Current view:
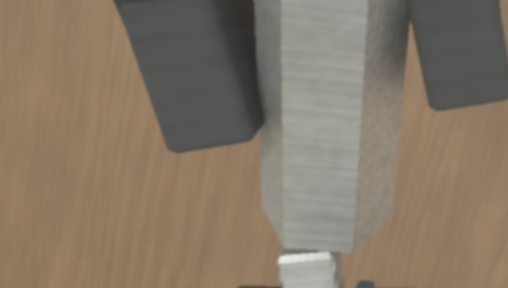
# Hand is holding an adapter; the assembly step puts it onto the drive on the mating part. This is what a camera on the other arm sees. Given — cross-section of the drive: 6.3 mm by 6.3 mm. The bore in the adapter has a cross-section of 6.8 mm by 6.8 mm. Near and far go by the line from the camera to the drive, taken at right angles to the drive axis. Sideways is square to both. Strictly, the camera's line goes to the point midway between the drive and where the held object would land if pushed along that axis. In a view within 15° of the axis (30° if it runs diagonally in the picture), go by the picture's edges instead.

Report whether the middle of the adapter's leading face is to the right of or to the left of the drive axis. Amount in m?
right, 0.0027 m
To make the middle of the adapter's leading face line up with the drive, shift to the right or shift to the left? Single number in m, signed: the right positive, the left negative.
-0.0027
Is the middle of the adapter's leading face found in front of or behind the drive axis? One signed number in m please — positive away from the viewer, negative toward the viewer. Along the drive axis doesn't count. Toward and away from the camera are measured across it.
0.0027
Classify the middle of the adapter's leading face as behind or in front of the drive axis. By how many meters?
behind, 0.0027 m
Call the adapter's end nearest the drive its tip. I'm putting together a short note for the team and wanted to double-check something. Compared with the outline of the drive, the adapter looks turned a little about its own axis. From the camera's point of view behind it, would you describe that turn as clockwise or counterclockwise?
Clockwise
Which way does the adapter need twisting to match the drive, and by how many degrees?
Counterclockwise, 4.2°
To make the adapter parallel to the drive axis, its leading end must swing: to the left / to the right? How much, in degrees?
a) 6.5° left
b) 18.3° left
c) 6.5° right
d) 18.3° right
c
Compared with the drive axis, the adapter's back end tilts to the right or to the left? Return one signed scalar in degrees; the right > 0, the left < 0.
6.5
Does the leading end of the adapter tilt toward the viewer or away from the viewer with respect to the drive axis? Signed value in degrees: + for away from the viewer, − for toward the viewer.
10.5
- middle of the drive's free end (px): (307, 240)
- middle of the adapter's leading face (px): (327, 212)
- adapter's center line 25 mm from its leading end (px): (333, 37)
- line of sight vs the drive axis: 54.0°
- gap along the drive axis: 0.0016 m
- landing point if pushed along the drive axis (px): (328, 222)
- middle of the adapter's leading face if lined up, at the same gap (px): (305, 229)
